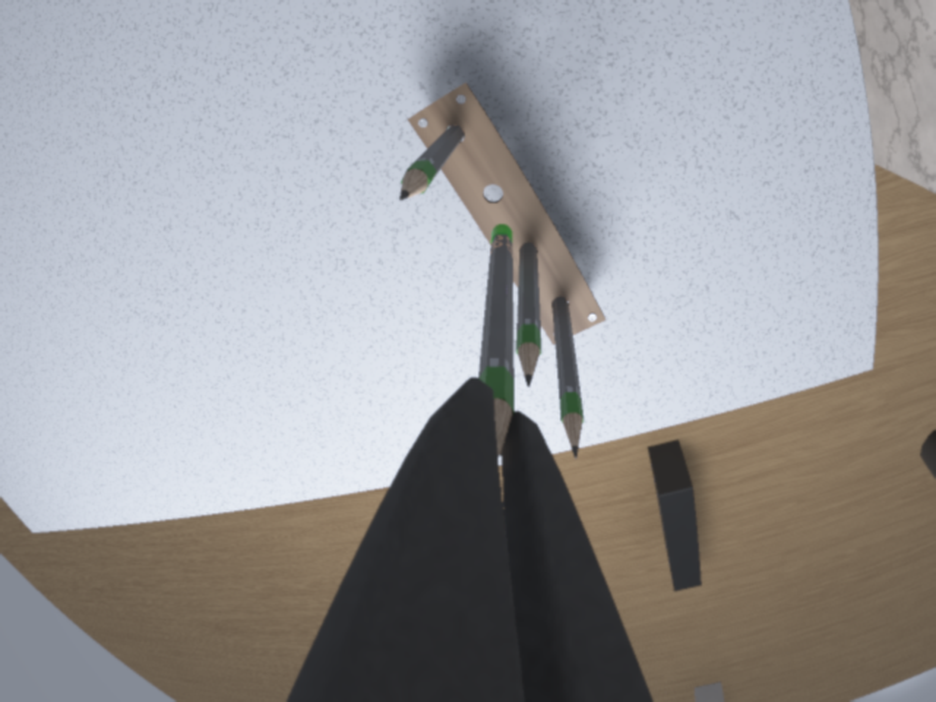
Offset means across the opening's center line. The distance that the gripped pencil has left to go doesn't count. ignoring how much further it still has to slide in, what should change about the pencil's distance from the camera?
make it closer
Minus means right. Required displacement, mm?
6.8 mm
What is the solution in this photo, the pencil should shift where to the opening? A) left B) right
A
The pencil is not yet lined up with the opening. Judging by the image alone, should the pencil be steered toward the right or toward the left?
Toward the left
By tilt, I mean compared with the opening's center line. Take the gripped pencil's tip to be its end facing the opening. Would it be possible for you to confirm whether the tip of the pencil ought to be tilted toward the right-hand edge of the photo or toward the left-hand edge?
It ought to be tilted toward the right-hand edge.
